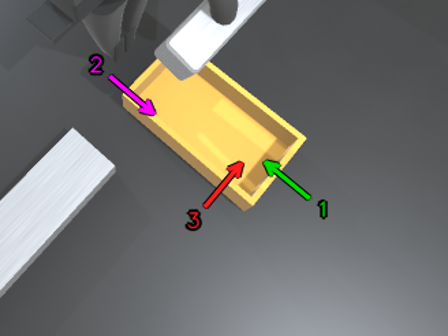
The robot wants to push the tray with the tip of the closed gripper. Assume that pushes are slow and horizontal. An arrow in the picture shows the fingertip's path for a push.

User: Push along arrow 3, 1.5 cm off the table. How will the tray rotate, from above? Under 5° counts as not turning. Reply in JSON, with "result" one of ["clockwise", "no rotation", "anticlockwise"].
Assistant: {"result": "anticlockwise"}
